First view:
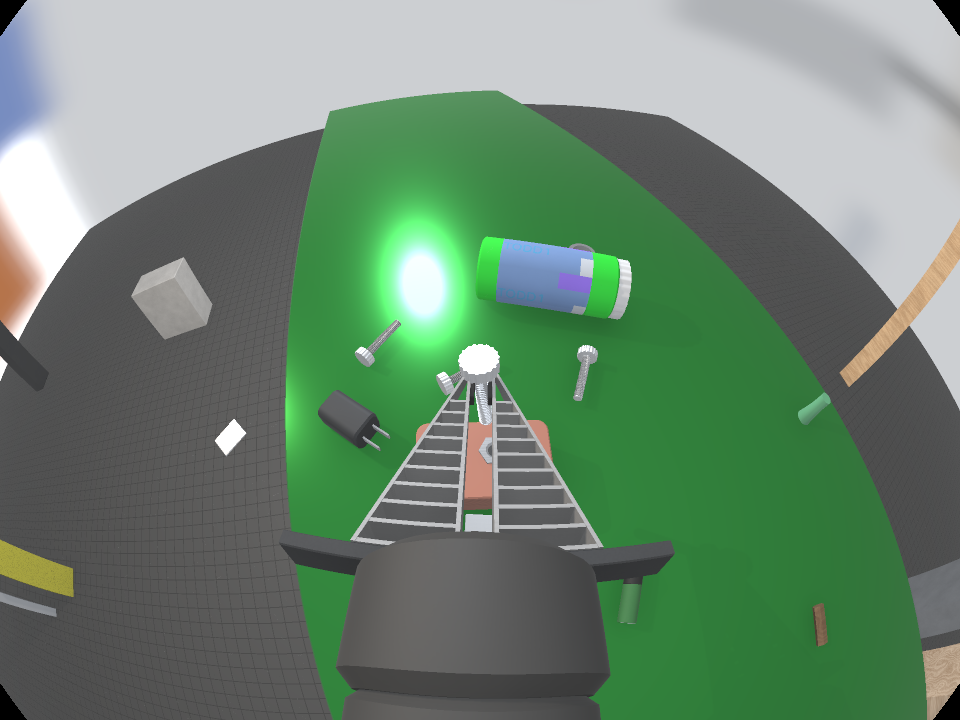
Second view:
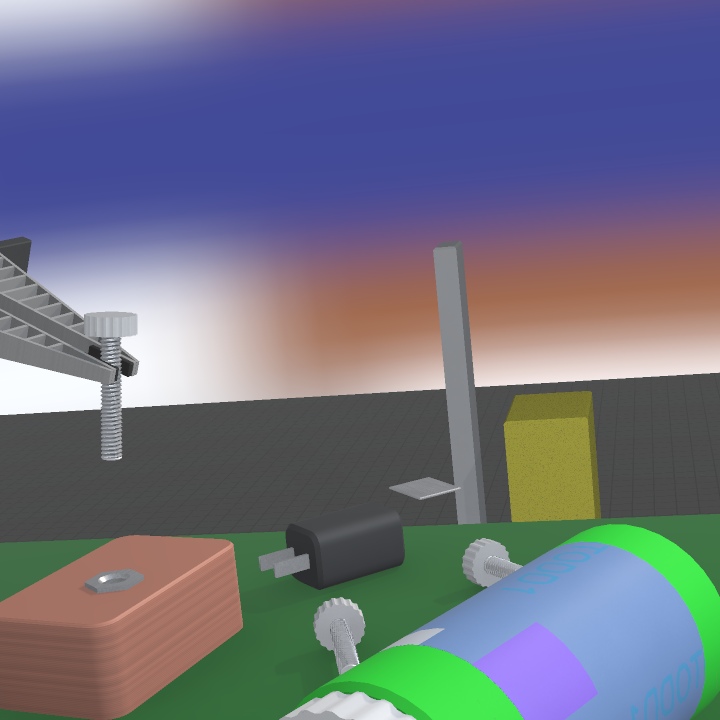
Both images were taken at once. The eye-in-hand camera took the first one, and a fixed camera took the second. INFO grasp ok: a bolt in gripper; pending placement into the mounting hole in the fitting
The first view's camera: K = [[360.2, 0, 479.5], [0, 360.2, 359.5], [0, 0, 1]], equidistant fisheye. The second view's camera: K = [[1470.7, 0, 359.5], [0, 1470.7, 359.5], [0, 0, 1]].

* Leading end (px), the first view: (485, 419)
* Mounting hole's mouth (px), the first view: (494, 449)
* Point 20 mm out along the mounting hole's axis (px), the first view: (496, 438)
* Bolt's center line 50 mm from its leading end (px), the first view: (479, 364)
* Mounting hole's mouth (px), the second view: (114, 578)
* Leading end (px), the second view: (111, 458)
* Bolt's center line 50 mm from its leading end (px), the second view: (110, 324)
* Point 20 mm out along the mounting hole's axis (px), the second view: (106, 527)
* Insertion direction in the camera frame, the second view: [0.10, 0.98, 0.18]
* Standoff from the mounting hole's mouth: 44.4 mm
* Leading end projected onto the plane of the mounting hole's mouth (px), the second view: (126, 572)
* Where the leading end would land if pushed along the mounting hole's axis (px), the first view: (484, 448)
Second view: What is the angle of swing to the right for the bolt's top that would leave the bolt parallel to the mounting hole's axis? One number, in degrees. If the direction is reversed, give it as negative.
-7
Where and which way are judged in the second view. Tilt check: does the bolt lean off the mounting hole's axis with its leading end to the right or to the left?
Left
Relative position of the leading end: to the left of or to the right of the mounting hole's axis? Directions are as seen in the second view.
Right
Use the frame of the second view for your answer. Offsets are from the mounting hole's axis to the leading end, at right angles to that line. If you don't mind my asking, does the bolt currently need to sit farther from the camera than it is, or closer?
closer
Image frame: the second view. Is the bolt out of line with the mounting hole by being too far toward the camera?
No
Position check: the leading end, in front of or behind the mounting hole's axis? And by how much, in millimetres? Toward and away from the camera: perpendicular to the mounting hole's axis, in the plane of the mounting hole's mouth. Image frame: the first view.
Behind, 0.1 mm
